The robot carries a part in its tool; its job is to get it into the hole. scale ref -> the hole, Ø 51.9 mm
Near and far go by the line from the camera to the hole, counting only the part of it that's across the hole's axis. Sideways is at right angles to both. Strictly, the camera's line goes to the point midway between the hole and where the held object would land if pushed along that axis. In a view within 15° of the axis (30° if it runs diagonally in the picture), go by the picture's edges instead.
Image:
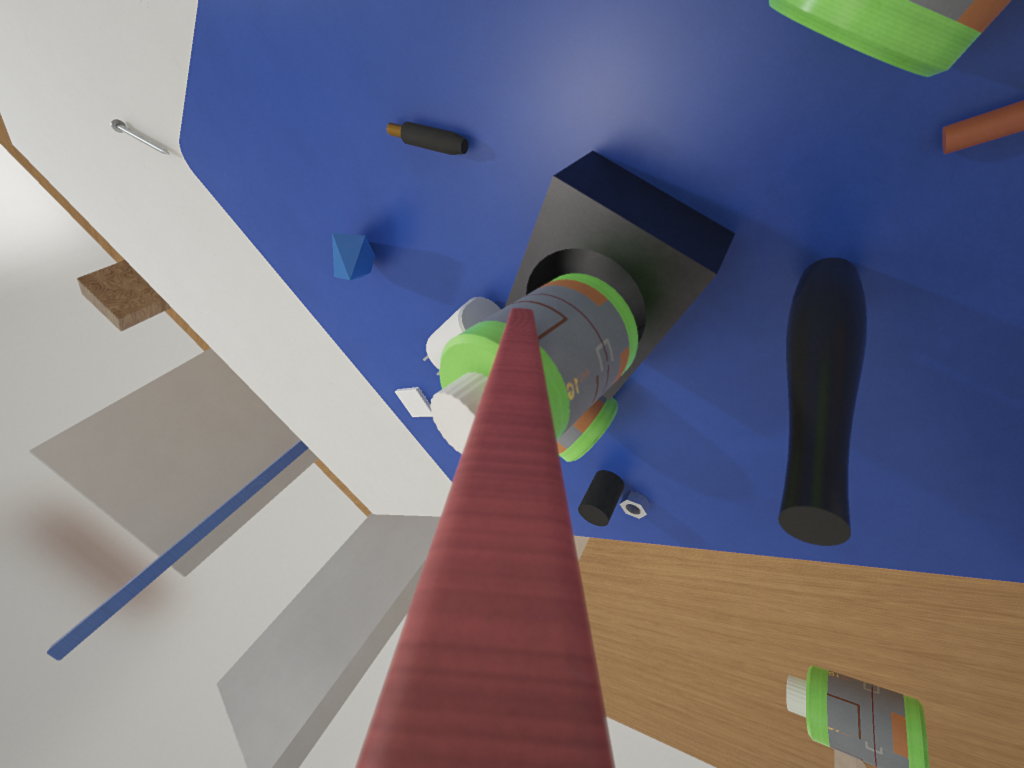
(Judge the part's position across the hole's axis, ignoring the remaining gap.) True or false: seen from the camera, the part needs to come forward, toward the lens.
False
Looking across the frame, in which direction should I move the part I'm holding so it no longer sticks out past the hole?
To the left.
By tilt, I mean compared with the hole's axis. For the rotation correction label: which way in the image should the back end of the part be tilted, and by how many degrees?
Right, 10°
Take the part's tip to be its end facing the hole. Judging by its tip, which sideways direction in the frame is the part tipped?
Right
